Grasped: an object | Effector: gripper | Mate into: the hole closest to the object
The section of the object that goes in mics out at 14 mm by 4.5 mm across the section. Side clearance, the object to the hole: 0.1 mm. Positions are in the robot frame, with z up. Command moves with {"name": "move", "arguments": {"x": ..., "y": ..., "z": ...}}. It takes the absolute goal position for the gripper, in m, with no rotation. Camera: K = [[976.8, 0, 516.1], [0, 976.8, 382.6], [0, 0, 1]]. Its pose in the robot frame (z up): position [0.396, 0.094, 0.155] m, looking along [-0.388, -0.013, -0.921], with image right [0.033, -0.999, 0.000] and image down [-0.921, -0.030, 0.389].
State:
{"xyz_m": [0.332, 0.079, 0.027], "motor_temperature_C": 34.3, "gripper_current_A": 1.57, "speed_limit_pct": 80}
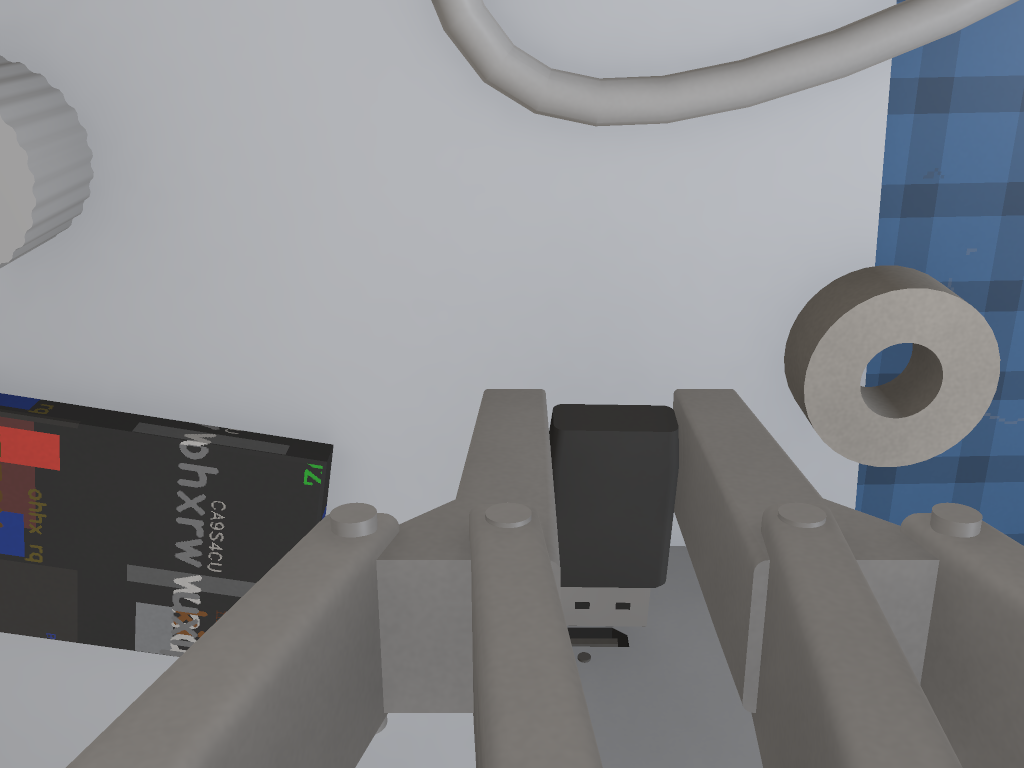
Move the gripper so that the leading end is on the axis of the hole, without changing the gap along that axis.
{"name": "move", "arguments": {"x": 0.332, "y": 0.082, "z": 0.028}}
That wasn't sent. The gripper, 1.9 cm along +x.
{"name": "move", "arguments": {"x": 0.351, "y": 0.079, "z": 0.027}}
